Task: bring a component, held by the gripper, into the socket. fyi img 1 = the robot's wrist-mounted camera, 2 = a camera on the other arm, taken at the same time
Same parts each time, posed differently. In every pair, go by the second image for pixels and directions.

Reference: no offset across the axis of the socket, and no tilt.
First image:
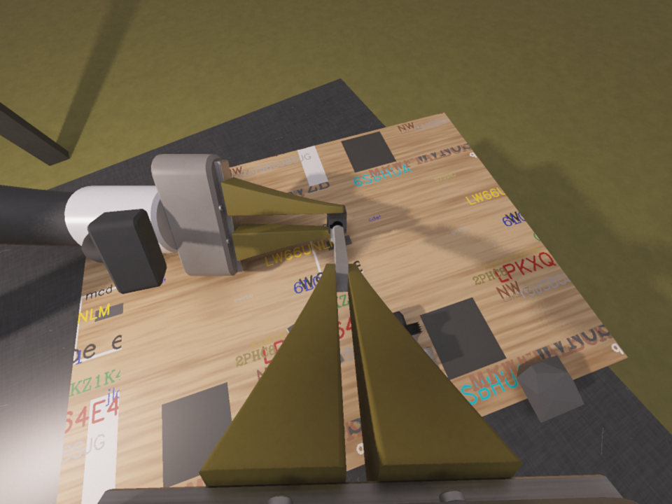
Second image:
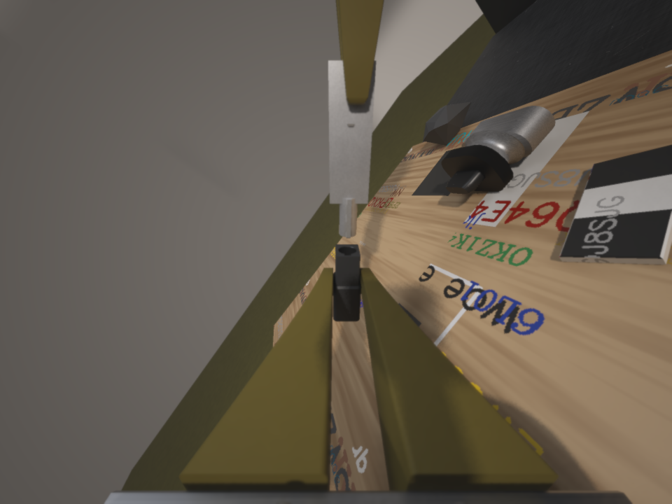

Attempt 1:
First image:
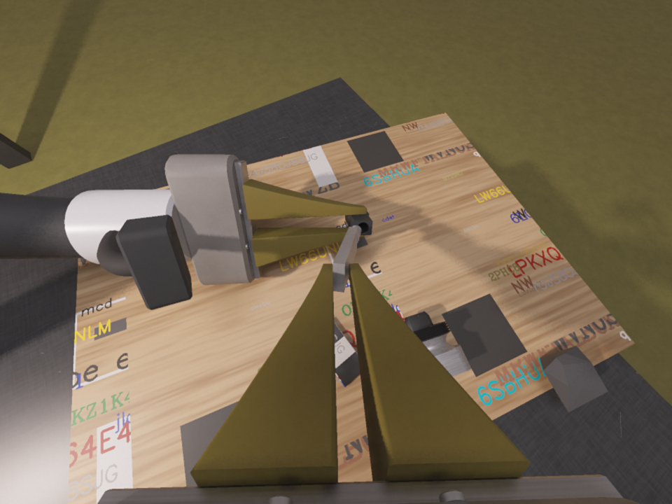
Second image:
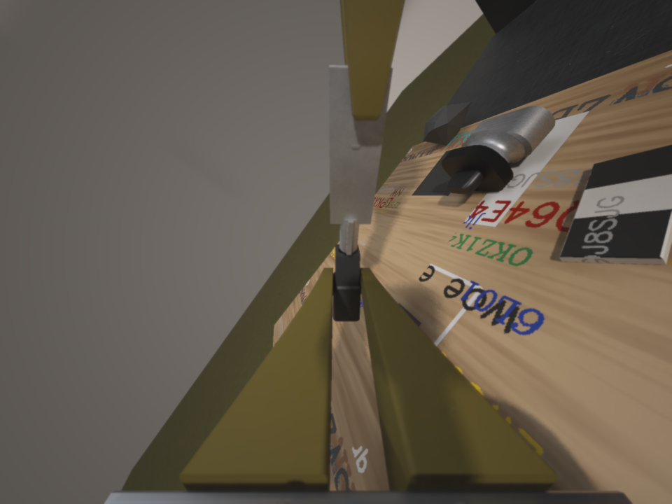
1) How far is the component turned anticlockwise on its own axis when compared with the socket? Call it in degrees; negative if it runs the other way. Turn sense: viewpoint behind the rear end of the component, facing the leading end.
0

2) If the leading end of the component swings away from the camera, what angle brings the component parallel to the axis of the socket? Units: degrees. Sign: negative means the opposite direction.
-18

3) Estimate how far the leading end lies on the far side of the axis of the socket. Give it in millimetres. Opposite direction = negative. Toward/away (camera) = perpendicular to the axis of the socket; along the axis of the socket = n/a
-7.5
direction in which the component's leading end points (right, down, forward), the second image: [-0.01, 0.73, 0.68]
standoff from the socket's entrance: 5.1 mm

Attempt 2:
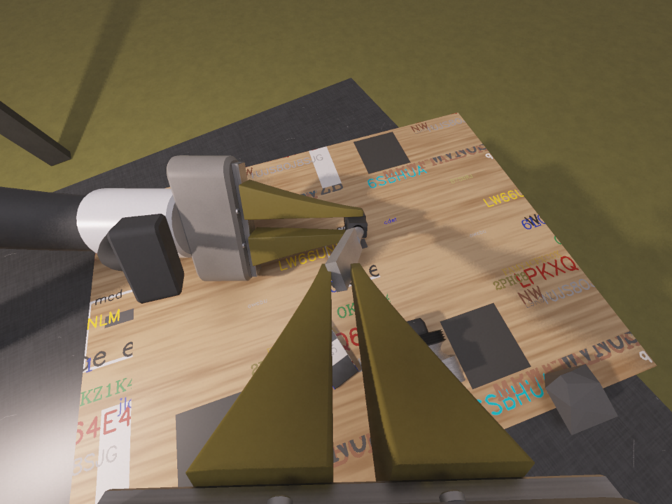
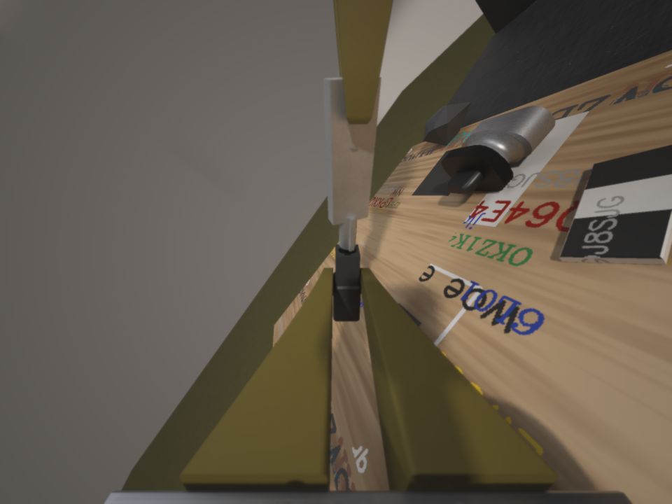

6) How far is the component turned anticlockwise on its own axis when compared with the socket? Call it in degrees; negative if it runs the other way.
21

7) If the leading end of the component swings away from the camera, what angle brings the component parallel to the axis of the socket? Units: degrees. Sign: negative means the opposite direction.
-16

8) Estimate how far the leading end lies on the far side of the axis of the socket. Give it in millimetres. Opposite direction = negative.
0.1
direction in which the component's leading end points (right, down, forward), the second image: [0.01, 0.75, 0.66]
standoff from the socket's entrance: 3.5 mm
